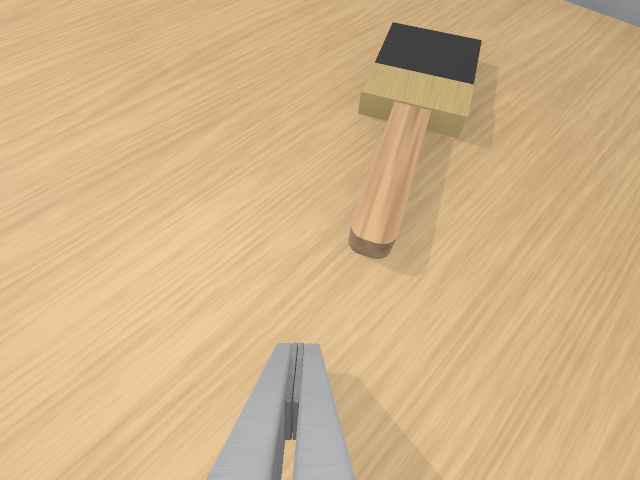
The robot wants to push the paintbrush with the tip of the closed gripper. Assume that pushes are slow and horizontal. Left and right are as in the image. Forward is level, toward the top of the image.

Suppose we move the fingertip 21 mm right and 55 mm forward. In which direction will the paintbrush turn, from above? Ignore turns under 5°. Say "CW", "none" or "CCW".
none

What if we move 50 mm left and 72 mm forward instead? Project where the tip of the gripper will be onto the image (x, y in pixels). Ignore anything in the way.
[187, 181]
